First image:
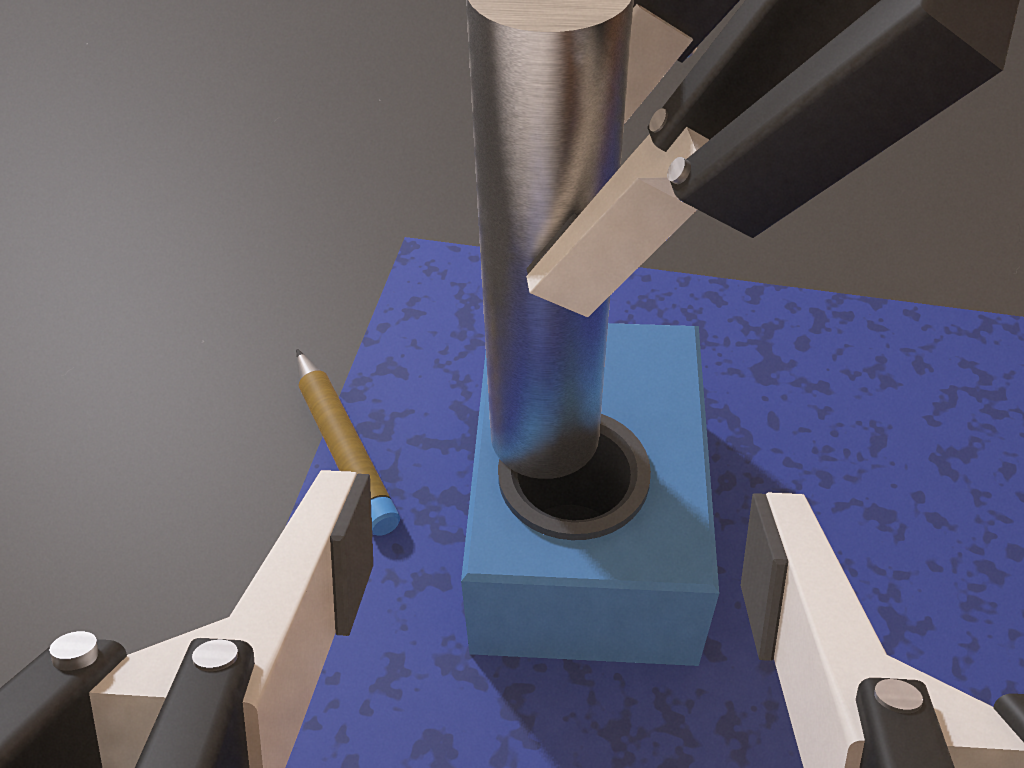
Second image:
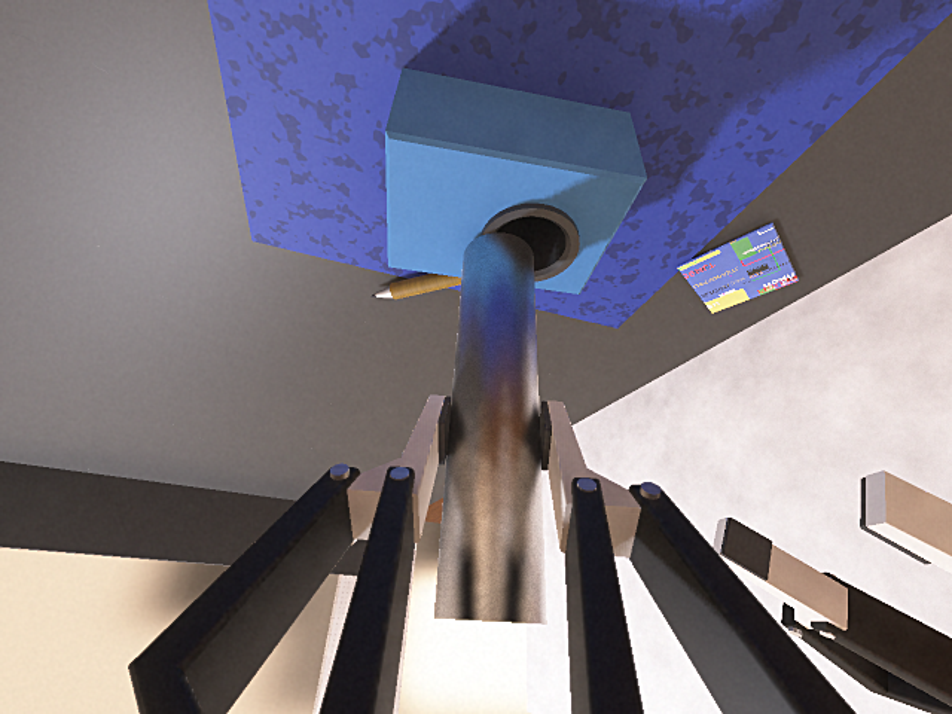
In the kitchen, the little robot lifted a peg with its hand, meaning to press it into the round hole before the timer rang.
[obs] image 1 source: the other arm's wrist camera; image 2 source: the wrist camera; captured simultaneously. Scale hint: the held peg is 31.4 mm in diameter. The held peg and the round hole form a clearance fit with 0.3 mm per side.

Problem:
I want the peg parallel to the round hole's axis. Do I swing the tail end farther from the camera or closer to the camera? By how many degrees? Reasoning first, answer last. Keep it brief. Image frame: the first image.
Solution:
If it were straight, the peg would be seen about 37° from end-on
It's seen about 37° from end-on
Its tail end leans 37 - 37 = 0°
=> 0°

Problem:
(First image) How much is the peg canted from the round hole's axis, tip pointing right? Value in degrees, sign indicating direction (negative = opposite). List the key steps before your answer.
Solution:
Tip at [544, 434]
50 mm back along its center line: [546, 313]
If it were straight, that would be at [546, 313]
The difference has a component of 0.0 px left
At about 3.97 px/mm, that's 0.0 / 3.97 = 0.0 mm
Its tail end leans asin(0.0 / 50) = 0° that way
=> 0

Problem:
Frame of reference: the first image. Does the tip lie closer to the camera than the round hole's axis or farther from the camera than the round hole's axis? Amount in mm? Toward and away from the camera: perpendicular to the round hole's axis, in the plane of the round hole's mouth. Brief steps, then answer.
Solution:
The first image: tip at [544, 434], round hole at [574, 468]
The second image: tip at [498, 259], round hole at [528, 249]
Let g be the gap along the axis, d the offset away from the first image's camera, and s the offset to the right in the first image
s ≈ -8.6 mm
In the first image it looks 9.4 mm out along the axis: 0.58 g + 0.81 d + 0.02 s = 9.4
In the second image it looks 3.7 mm out along the axis: 0.7 g - 0.2 d - 0.69 s = 3.7
Solving: g = 0.2 mm, d = 11.7 mm
=> 11.7 mm farther
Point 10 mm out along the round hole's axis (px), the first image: [575, 447]
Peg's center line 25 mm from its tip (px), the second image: [497, 303]
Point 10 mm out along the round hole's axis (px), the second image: [529, 266]
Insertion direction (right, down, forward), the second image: [0.04, -0.85, 0.52]
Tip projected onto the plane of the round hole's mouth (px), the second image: [498, 259]
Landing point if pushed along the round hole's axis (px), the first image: [544, 434]
